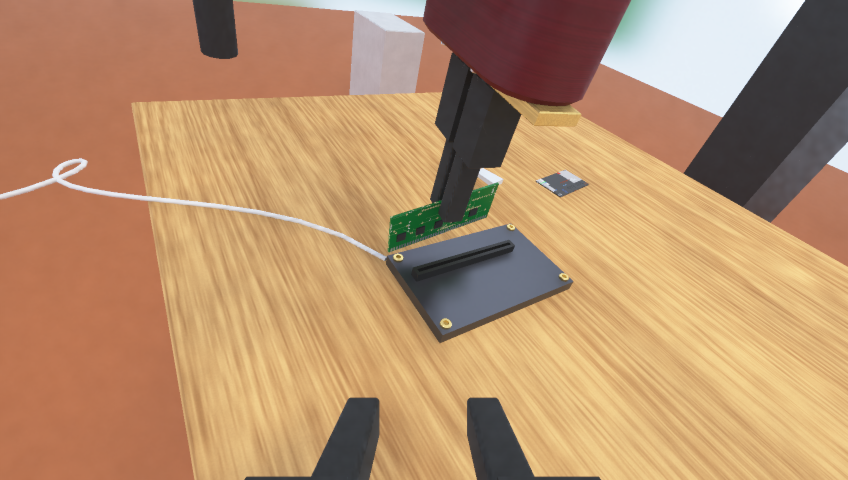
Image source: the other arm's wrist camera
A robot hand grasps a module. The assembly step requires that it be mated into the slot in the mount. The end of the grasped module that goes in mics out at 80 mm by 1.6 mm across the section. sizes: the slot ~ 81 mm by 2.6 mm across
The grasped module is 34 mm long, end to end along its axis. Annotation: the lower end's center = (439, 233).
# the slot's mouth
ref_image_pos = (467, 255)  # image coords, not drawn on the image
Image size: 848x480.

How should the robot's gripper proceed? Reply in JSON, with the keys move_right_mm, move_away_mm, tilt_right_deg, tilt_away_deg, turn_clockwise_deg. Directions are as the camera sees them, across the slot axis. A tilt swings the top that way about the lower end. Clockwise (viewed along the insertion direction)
{"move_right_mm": 23.1, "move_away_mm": -5.1, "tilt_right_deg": 1, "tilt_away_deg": 12, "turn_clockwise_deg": -1}
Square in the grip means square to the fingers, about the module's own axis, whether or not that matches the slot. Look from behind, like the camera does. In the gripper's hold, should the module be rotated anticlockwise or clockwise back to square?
It should be rotated clockwise by 9 degrees.
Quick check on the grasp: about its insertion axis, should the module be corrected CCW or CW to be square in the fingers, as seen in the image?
CW
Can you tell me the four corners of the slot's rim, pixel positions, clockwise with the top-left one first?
(418, 268), (508, 242), (510, 244), (420, 271)
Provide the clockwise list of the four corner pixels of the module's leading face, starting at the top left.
(389, 250), (483, 216), (484, 218), (391, 252)
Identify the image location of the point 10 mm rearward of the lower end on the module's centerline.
(442, 224)
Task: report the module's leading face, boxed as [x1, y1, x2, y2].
[389, 216, 484, 252]
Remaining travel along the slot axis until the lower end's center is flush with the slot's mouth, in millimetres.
7.8 mm
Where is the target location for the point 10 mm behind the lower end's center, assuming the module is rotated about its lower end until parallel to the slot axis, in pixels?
(442, 222)
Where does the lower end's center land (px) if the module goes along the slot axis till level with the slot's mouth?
(437, 241)
